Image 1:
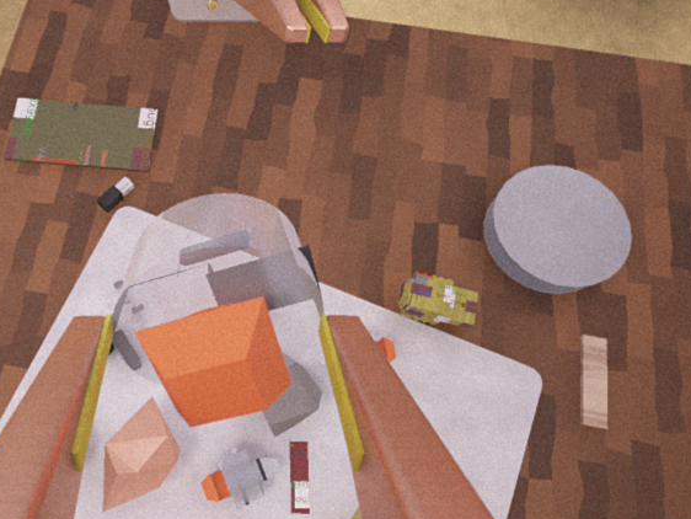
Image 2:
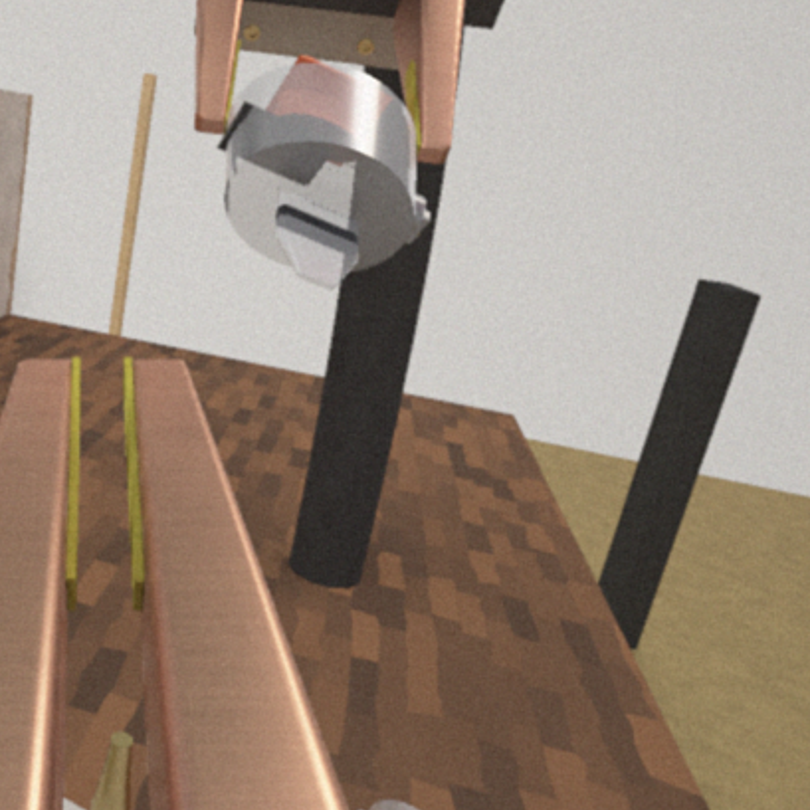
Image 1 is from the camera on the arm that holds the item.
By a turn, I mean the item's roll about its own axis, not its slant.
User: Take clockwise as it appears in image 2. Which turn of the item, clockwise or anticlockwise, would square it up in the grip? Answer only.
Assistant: Anticlockwise

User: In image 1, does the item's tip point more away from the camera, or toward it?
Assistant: Away

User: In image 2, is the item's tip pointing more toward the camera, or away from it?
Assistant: Toward
